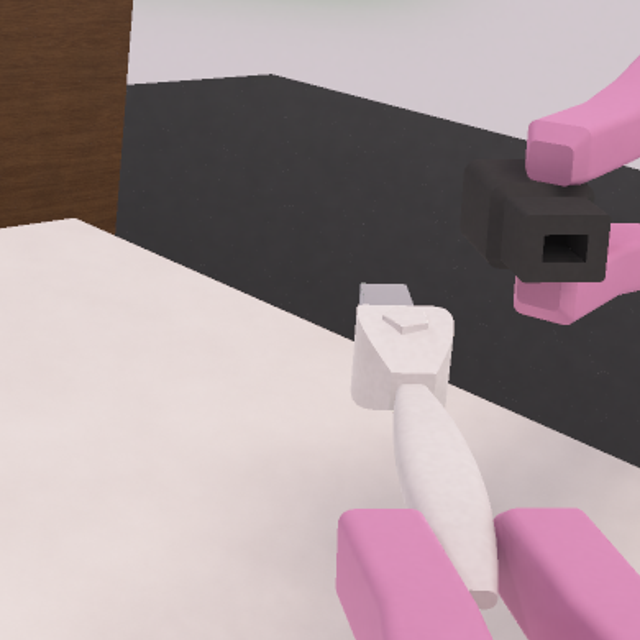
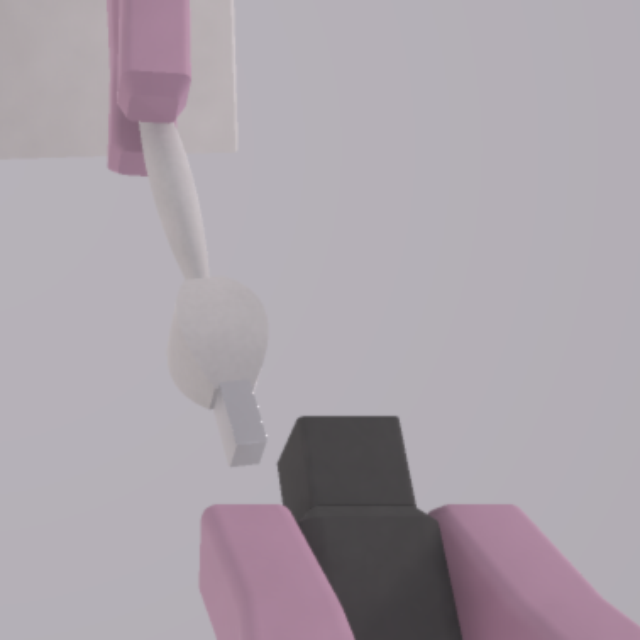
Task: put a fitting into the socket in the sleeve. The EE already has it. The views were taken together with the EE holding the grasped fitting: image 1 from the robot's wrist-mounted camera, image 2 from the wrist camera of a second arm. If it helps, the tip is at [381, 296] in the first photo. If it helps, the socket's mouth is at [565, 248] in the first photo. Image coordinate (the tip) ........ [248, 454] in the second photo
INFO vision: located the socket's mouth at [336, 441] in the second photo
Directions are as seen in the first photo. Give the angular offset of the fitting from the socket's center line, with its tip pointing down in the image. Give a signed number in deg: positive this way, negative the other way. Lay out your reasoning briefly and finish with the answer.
Tip at [381, 296]
50 mm back along its center line: [465, 561]
If it were straight, that would be at [510, 499]
The difference has a component of 65.3 px down in the image
At about 10.48 px/mm, that's 65.3 / 10.48 = 6.2 mm
Its back end leans asin(6.2 / 50) = 7° that way, so its tip points up in the image
=> -7

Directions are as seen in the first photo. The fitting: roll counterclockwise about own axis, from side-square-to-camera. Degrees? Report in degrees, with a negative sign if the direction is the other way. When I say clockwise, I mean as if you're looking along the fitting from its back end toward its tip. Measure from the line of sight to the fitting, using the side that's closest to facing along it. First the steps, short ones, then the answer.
Across its tip, its midline runs from [359, 295] to [404, 296]
Square to the camera, that would run from [360, 302] to [404, 289]
So it's rolled about 20° clockwise
=> -20

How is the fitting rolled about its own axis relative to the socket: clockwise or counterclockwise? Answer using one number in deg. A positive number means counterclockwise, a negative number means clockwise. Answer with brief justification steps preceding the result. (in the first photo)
Across its tip, its midline runs from [359, 295] to [404, 296]
Matched to the socket, that would run from [359, 295] to [404, 296]
So it's rolled about 0°
=> 0

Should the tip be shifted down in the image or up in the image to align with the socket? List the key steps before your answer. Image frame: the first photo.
Tip at [381, 296], socket at [565, 248]
Gap along the axis ≈ 9.9 mm
Pushed straight in, it lands at [364, 269]
Its miss has a component of 19.7 px down in the image
Scale that way ≈ 7.5 px/mm
Offset = 19.7 / 7.5 = 2.6 mm
=> up

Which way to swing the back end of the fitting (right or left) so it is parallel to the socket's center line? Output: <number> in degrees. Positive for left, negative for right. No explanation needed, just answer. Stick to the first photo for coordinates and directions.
-4

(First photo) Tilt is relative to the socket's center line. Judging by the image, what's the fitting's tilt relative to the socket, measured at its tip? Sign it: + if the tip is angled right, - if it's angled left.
4°
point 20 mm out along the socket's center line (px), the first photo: [626, 304]
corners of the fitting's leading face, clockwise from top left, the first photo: [360, 282], [406, 283], [403, 309], [358, 308]
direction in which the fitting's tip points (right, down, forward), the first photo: [0.05, -0.38, 0.92]
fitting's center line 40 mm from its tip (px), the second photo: [168, 171]
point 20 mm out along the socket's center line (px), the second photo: [304, 253]
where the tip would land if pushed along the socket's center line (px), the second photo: [259, 542]
